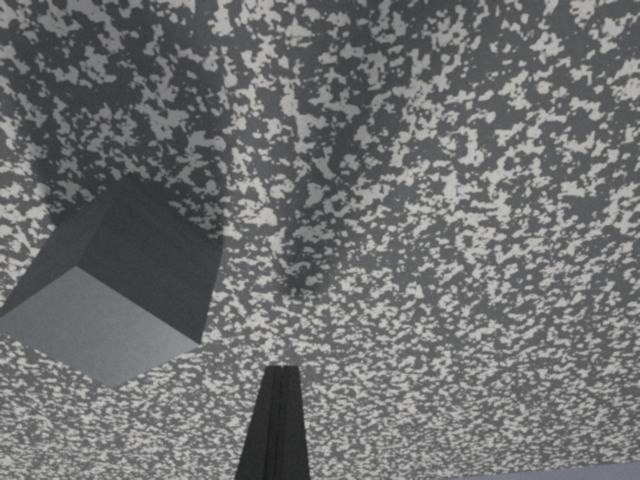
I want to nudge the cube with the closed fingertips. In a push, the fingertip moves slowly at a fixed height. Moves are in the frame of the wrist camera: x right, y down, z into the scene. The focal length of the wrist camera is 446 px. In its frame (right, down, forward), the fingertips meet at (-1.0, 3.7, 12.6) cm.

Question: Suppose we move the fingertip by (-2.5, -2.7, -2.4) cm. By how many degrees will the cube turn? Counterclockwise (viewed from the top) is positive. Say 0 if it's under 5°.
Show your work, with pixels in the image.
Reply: The push goes from (283, 370) to (167, 285).
In the image, it goes mostly left.
The center of mass is at (120, 282). Projected to the push's height, it's at (123, 277).
The push's line passes above the center of mass.
Pushing left, above the center of mass, turns it counterclockwise.
Answer: 18
